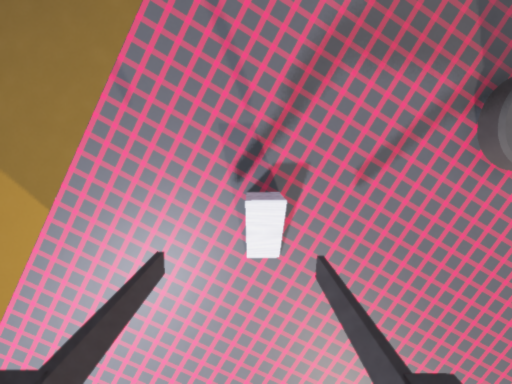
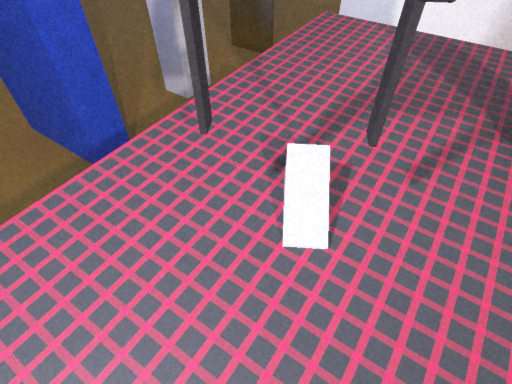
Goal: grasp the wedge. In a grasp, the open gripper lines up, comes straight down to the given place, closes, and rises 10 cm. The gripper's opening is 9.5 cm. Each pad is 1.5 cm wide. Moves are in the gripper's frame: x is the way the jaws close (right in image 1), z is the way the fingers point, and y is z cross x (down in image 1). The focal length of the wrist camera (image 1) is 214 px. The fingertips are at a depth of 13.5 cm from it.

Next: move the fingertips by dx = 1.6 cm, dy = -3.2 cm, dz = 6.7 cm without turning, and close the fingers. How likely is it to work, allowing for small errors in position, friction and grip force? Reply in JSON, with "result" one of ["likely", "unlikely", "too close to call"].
{"result": "likely"}
